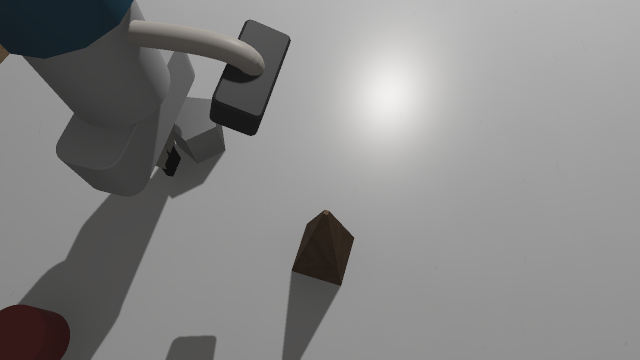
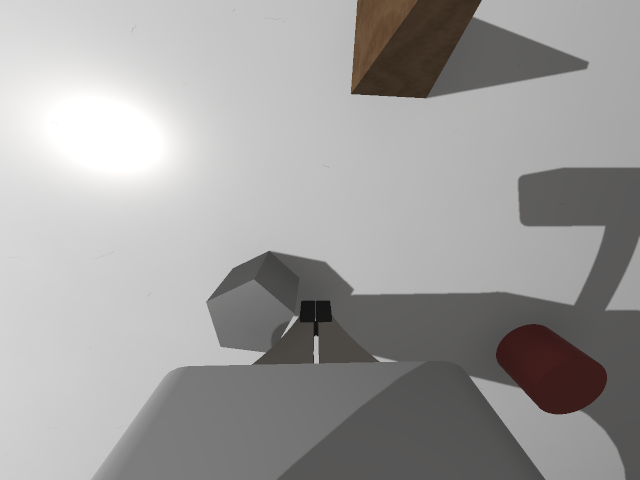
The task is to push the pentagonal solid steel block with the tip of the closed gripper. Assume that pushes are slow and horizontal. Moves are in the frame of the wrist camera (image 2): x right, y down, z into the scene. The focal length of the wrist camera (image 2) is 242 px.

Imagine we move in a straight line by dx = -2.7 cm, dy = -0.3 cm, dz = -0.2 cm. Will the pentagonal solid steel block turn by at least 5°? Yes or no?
Yes
